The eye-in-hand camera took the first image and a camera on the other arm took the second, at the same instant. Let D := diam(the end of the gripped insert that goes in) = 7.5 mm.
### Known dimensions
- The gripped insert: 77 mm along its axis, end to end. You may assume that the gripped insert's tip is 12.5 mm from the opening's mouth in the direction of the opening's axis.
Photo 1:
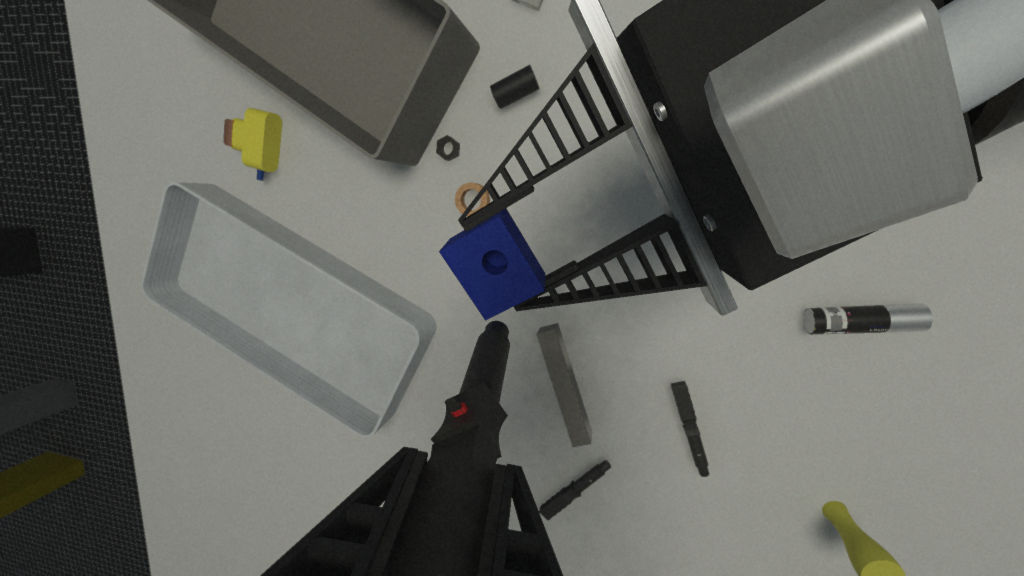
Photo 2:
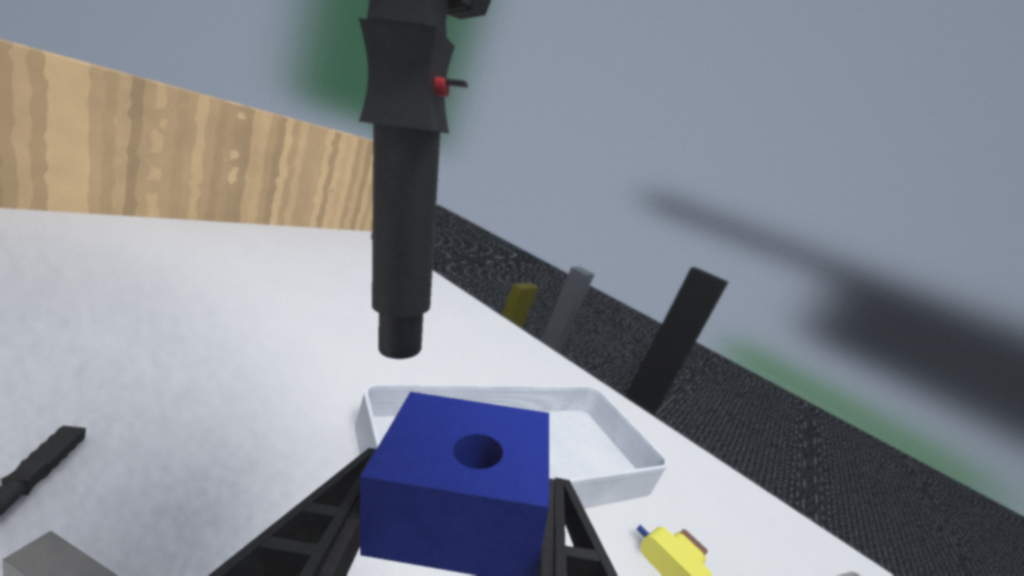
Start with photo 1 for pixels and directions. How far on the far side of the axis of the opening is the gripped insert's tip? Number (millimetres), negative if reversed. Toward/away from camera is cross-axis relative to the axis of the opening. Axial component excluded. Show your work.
Photo 1: leading end at [496, 330], opening at [494, 262]
Photo 2: leading end at [400, 349], opening at [478, 450]
Let g be the gap along the axis, d the offset away from photo 1's camera, and s the offset to the right in photo 1
s ≈ 7.2 mm
In photo 1 it looks 19.1 mm out along the axis: 0.35 g + 0.93 d - 0.07 s = 19.1
In photo 2 it looks 15.3 mm out along the axis: 0.76 g + 0.52 d - 0.39 s = 15.3
Solving: g = 12.7 mm, d = 16.3 mm
=> 16.3
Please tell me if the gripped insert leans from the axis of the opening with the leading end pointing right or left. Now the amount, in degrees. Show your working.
Leading end at [496, 330]
50 mm back along its center line: [464, 452]
If it were straight, that would be at [464, 452]
The difference has a component of 0.0 px right
At about 5.11 px/mm, that's 0.0 / 5.11 = 0.0 mm
Its tail end leans asin(0.0 / 50) = 0° that way
=> 0°
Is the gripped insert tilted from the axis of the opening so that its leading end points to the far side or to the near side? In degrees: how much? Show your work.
Leading end at [496, 330]
50 mm back along its center line: [464, 452]
If it were straight, that would be at [464, 452]
The difference has a component of 0.0 px to the near side
At about 3.89 px/mm, that's 0.0 / 3.89 = 0.0 mm
Its tail end leans asin(0.0 / 50) = 0° that way
=> 0°
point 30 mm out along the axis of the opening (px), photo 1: [479, 301]
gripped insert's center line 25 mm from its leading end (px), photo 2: [404, 206]
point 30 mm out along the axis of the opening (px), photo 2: [496, 279]
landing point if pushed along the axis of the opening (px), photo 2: [398, 409]
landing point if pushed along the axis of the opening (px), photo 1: [501, 313]
